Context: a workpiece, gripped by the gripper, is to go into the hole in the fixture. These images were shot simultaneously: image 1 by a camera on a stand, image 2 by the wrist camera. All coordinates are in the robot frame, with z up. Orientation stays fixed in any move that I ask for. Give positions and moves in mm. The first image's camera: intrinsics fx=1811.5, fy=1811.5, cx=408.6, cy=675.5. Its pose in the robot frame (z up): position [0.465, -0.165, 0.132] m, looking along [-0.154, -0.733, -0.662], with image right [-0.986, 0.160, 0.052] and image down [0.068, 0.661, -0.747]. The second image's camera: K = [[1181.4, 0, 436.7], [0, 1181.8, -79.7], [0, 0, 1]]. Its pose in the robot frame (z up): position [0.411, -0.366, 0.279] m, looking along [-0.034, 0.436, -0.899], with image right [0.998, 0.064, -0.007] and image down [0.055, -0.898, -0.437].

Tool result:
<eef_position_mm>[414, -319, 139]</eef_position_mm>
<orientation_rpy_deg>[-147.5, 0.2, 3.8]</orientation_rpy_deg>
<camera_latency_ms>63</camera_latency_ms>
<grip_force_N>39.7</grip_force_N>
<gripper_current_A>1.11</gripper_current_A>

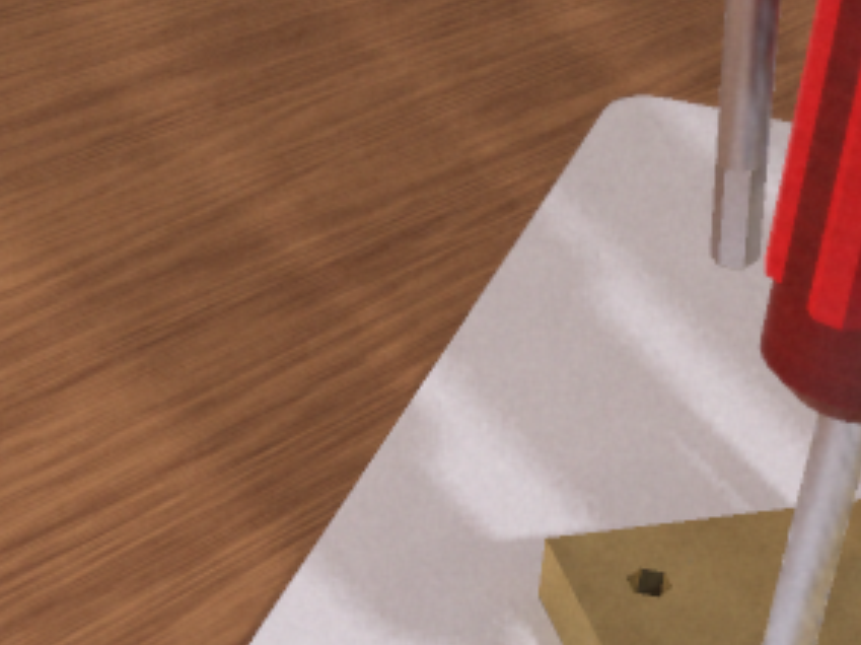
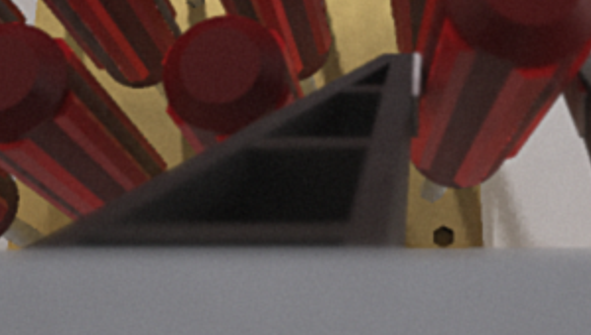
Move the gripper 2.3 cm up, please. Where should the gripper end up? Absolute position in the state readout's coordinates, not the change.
[414, -319, 162]
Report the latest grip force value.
39.7 N
